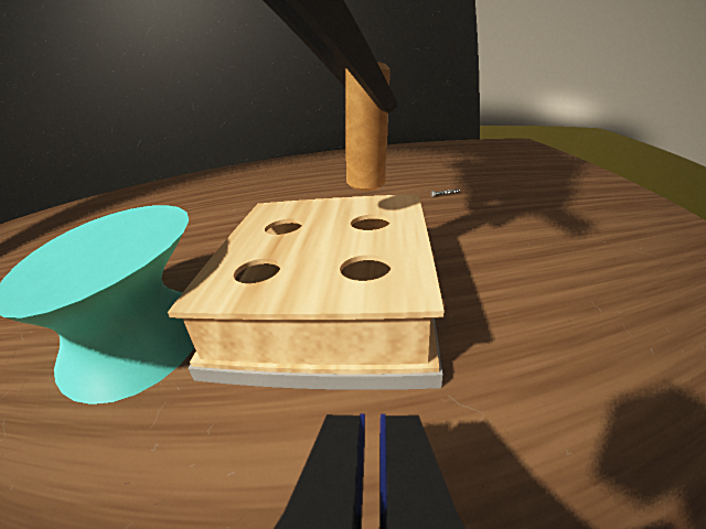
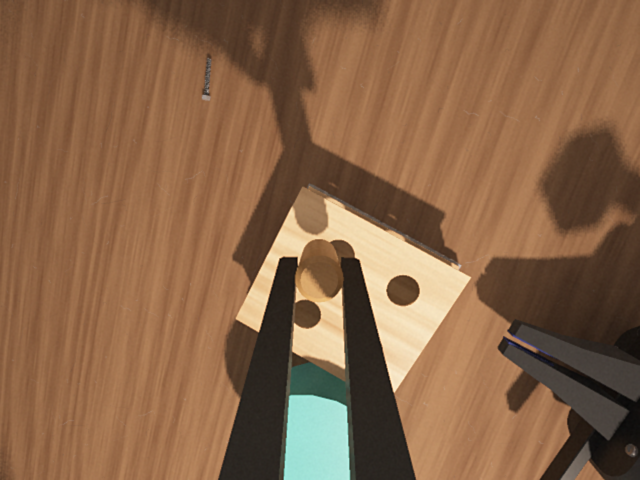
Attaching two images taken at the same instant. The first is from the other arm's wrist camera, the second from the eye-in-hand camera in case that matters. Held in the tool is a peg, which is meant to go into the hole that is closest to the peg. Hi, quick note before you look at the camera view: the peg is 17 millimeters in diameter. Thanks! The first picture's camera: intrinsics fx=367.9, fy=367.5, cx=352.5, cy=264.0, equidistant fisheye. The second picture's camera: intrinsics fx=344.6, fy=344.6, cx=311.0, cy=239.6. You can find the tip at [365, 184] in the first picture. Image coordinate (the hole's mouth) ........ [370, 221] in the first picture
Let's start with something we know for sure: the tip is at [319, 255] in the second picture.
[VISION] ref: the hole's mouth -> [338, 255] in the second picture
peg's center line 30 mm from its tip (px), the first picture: [367, 118]
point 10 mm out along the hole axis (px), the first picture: [368, 199]
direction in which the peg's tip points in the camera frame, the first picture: [-0.01, 0.81, 0.59]
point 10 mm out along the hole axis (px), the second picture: [337, 259]
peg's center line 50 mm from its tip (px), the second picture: [319, 278]
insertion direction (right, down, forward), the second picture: [0.16, -0.16, 0.97]
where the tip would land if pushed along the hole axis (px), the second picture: [322, 249]
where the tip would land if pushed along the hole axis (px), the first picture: [367, 214]
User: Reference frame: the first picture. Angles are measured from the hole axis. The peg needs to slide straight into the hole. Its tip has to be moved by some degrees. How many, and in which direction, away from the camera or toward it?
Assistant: 6 degrees, toward the camera.
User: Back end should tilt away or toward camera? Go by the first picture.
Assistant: away
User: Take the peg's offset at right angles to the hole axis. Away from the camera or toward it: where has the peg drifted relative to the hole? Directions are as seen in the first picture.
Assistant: Away from it
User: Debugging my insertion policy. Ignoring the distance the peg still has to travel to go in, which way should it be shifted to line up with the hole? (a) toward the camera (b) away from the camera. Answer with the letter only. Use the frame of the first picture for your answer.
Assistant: a
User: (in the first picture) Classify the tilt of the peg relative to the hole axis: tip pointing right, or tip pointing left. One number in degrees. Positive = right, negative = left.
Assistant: -5
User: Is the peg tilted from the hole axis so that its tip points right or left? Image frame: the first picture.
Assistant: left
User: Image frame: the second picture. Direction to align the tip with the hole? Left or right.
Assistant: right
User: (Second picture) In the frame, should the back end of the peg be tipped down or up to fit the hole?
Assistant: down
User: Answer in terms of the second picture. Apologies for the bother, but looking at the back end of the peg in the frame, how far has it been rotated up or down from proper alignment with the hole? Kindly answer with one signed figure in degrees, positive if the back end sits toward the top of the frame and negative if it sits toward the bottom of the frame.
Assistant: +2°
